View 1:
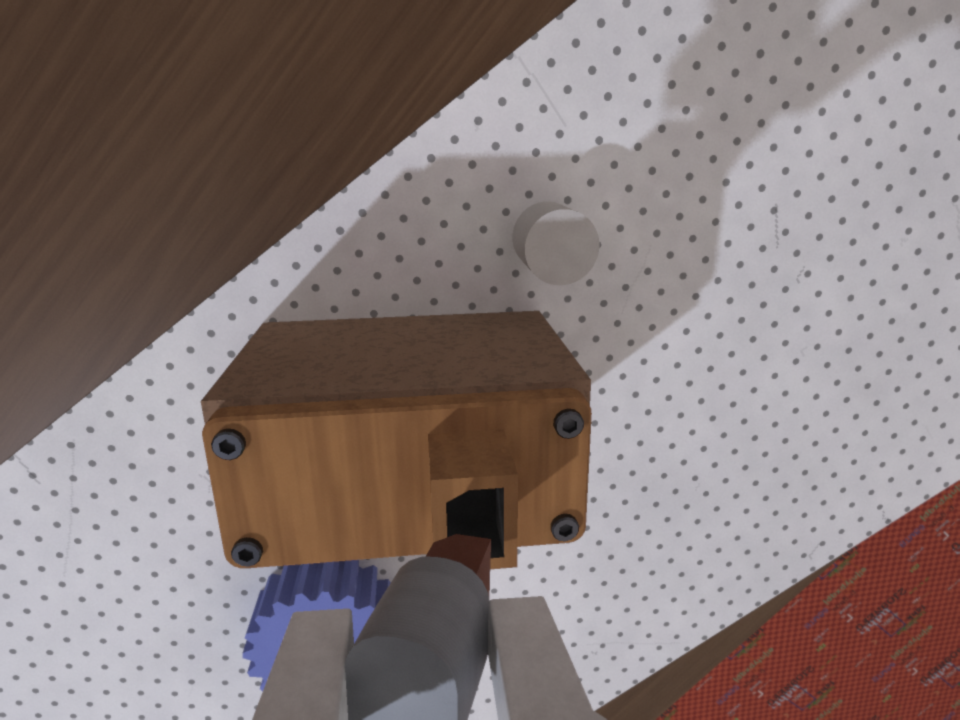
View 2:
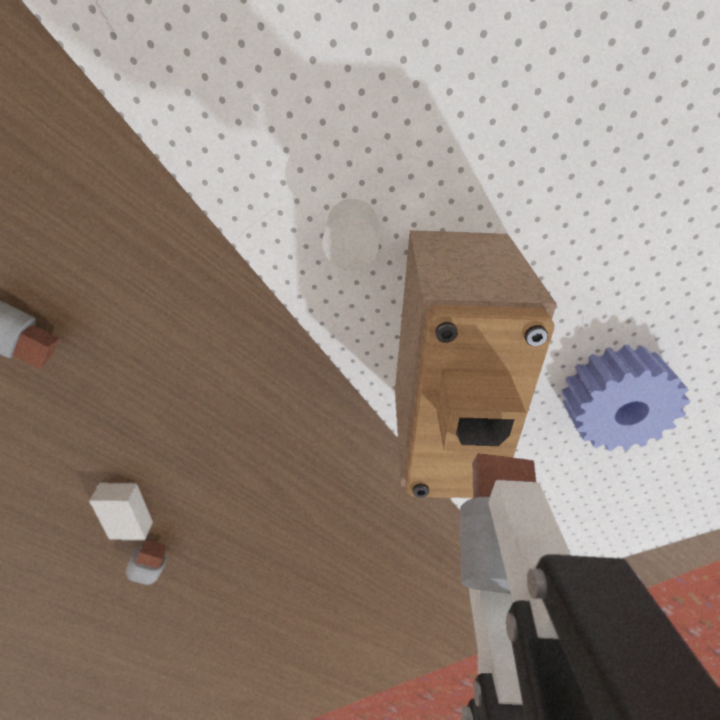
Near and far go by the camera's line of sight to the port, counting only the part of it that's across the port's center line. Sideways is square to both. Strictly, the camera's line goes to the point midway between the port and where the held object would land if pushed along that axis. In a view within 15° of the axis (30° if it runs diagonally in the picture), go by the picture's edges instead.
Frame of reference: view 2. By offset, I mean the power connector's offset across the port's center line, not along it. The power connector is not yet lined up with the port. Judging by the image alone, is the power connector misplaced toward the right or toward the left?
Toward the right
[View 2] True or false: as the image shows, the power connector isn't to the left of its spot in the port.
True
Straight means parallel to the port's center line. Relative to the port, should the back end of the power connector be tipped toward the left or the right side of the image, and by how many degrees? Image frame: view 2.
Toward the right side, 12 degrees
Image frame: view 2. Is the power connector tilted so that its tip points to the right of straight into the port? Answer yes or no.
yes
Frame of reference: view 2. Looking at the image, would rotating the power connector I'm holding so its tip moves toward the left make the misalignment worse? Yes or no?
No
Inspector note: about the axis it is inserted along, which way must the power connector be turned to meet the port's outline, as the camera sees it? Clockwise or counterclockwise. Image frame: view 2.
counterclockwise
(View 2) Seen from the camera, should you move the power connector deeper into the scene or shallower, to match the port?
Shallower
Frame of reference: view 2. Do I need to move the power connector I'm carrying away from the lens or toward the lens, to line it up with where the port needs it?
I need to move it toward the lens.
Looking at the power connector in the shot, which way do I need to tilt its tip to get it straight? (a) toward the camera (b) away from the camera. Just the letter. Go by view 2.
b
